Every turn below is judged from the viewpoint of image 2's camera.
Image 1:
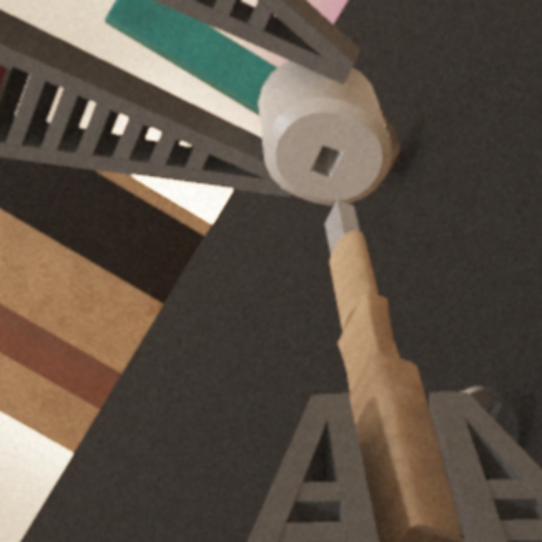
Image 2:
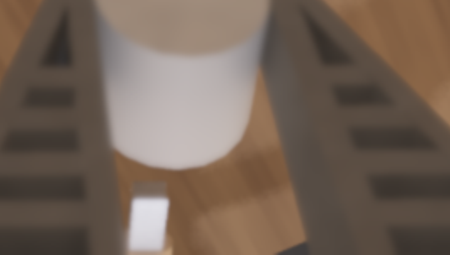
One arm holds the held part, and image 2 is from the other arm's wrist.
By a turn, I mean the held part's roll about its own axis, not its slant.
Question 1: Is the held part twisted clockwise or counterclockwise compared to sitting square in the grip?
counterclockwise

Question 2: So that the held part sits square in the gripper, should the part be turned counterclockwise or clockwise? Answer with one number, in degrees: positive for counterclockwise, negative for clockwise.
-23.2
